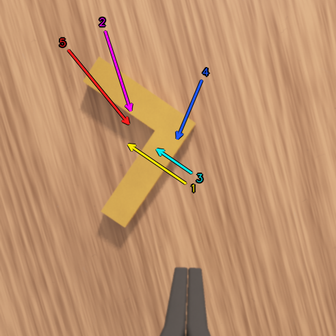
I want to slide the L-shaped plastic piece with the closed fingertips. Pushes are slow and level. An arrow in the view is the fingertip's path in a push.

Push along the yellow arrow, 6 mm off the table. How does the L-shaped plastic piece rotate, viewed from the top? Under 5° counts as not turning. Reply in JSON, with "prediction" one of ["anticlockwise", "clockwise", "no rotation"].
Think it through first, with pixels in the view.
The push goes from (185, 183) to (128, 144).
In the view, it goes mostly left.
The center of mass is at (140, 138).
The push's line passes below the center of mass.
Pushing left, below the center of mass, turns it clockwise.
Answer: {"prediction": "clockwise"}
